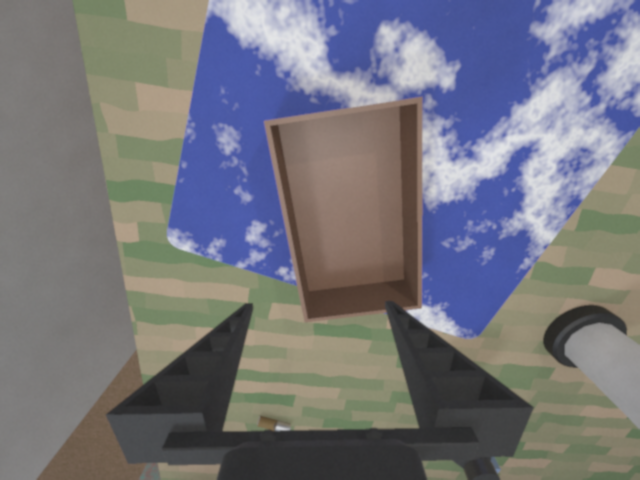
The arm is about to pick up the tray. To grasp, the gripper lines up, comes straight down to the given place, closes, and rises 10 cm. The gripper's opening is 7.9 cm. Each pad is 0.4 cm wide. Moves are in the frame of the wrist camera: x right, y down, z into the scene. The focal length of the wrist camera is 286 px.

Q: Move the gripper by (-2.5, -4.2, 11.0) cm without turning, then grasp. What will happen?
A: It's held firmly, and lifts cleanly.

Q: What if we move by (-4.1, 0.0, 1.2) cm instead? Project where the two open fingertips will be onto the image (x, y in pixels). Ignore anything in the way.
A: (194, 301) and (317, 299)

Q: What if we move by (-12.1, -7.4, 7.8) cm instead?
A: (135, 200) and (226, 199)
